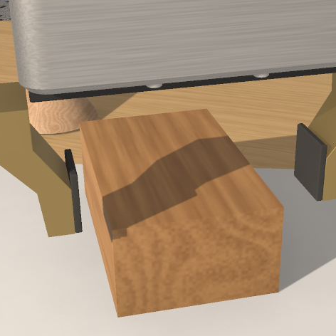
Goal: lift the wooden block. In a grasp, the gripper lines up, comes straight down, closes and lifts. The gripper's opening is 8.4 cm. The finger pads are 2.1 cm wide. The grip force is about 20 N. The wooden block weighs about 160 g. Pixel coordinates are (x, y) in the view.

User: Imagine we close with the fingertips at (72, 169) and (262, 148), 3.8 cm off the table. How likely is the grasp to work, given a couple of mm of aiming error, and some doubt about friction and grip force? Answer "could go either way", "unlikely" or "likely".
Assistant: could go either way
